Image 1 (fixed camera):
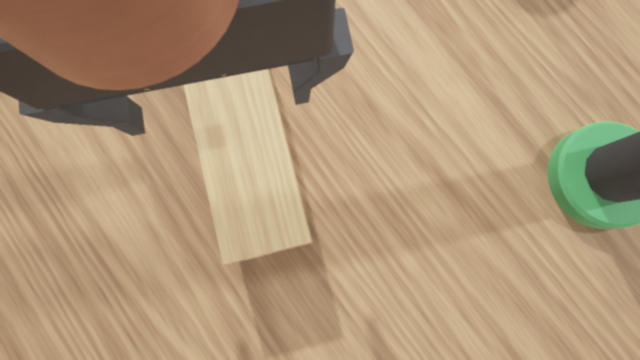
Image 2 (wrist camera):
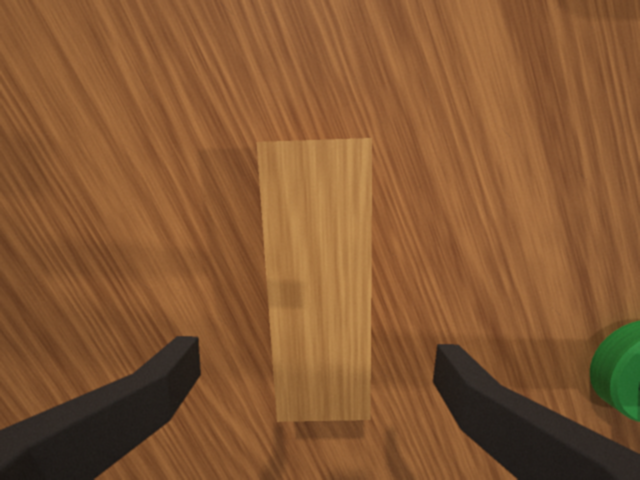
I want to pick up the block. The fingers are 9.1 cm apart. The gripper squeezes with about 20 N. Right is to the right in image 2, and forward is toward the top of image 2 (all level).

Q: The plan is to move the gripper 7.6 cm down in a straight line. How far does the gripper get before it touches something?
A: All the way
